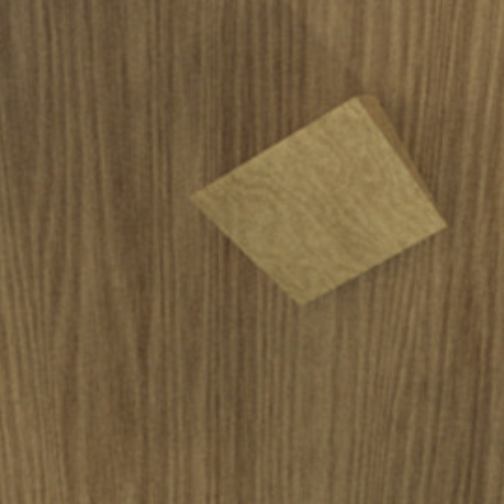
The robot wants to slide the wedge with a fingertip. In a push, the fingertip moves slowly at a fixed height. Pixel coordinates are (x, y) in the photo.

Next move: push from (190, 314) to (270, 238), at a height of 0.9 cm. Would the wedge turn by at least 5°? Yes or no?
No
